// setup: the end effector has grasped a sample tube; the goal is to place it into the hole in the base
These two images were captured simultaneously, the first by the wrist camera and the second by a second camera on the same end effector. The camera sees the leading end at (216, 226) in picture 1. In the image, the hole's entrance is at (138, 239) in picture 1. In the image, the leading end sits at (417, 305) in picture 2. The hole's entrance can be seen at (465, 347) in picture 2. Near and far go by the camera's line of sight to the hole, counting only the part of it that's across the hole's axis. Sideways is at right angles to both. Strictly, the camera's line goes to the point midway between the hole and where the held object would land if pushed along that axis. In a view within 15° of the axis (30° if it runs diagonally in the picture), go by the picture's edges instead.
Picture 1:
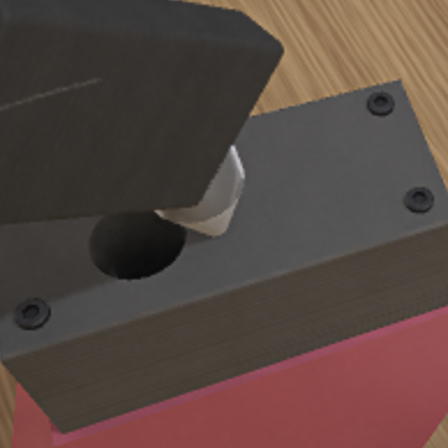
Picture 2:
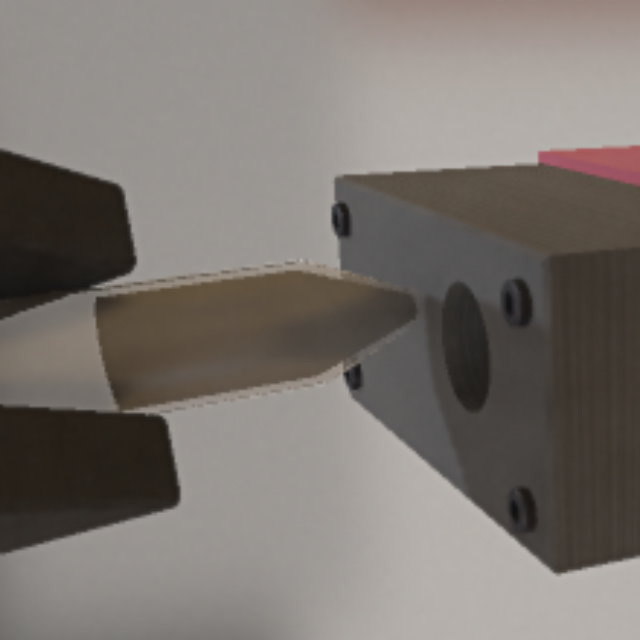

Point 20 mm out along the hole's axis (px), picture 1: (107, 171)
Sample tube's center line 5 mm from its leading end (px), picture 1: (208, 210)
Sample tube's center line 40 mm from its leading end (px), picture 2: (64, 361)
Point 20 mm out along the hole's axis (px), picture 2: (288, 369)
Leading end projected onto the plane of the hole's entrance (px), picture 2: (427, 304)
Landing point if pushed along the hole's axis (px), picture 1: (217, 230)
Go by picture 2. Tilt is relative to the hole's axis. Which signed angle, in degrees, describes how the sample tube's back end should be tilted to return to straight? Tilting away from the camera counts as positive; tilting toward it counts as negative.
+3°
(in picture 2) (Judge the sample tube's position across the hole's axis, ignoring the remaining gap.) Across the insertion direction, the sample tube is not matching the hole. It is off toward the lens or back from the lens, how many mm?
Back from the lens, 11.0 mm.
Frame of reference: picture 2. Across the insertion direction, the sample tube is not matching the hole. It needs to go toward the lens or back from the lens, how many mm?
Toward the lens, 11.0 mm.
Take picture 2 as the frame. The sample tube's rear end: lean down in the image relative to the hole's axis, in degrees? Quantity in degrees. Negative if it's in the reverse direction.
+3
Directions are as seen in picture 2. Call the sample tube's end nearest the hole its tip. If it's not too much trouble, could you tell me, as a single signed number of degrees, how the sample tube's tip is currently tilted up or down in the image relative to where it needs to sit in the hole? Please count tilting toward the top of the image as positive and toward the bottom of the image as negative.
+3°
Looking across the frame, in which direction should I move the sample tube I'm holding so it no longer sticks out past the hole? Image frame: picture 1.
To the left.
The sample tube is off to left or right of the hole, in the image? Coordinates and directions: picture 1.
Right
